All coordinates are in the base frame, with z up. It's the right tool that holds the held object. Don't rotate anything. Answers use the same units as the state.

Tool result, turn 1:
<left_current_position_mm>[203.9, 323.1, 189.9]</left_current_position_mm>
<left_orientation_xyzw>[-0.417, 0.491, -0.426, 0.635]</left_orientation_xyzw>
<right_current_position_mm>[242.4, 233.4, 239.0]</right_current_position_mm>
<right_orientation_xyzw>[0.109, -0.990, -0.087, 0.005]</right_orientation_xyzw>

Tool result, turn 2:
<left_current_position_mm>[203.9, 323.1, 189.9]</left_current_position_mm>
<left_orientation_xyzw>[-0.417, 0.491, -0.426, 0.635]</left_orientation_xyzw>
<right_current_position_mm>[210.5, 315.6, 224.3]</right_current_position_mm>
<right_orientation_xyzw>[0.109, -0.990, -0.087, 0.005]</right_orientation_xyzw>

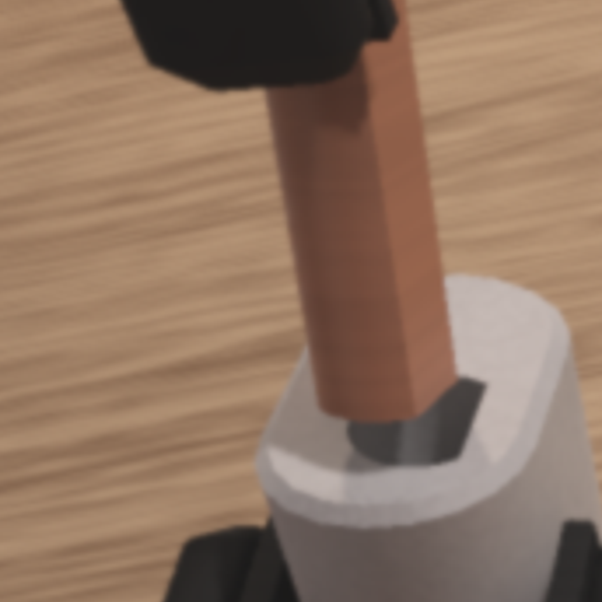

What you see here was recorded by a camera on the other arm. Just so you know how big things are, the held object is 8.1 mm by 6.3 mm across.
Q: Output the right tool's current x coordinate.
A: 210.5 mm

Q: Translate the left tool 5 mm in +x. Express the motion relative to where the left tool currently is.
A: [5.0, 0.0, 0.0]
